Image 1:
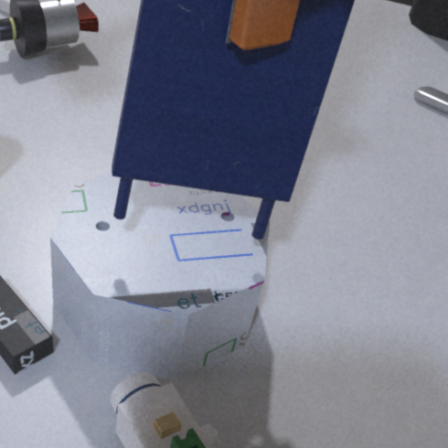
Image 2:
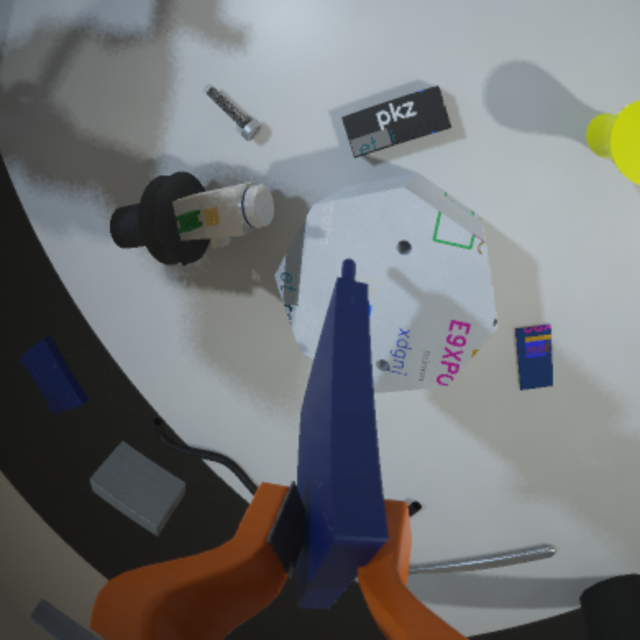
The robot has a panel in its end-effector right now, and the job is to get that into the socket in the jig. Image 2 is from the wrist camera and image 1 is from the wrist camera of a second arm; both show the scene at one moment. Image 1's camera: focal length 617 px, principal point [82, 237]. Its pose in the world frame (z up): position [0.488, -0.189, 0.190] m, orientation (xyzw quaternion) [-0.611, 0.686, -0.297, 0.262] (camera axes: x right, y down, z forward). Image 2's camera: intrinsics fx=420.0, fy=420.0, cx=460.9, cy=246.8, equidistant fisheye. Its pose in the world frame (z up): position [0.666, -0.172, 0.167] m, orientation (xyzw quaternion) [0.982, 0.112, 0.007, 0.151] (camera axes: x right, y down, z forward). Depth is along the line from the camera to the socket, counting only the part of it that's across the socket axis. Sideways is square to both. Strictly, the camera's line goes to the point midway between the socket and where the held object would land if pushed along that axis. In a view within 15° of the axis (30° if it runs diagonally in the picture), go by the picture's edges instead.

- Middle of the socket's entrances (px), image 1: [165, 221]
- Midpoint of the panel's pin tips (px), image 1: [188, 227]
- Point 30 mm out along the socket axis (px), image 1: [174, 155]
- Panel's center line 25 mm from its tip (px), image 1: [205, 157]
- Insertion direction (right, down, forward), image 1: [0.00, 0.73, 0.69]
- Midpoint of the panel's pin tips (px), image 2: [330, 322]
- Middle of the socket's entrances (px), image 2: [392, 311]
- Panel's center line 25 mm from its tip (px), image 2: [327, 378]
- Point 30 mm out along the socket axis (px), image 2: [374, 356]
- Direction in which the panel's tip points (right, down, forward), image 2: [-0.20, -0.50, 0.84]
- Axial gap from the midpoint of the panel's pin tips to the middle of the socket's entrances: 12.9 mm
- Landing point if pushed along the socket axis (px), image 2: [341, 305]
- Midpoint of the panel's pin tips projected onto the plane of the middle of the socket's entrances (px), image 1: [184, 254]

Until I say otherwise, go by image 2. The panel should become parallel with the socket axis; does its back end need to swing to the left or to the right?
Left

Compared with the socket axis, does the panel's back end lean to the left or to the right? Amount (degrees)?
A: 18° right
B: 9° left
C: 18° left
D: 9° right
A

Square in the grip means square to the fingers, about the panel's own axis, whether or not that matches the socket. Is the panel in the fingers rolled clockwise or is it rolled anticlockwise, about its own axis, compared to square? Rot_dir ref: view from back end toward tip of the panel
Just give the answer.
Clockwise

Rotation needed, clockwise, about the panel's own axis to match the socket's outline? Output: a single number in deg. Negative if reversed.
-9

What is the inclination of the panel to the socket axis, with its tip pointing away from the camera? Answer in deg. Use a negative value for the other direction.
-5

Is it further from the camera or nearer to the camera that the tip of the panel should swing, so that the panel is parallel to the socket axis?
Further

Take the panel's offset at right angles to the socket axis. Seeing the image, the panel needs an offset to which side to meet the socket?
The right

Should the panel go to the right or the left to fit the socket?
It should go to the right.

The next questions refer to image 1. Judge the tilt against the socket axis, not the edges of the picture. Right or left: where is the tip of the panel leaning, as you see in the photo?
left

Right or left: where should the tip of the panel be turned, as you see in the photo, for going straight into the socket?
right
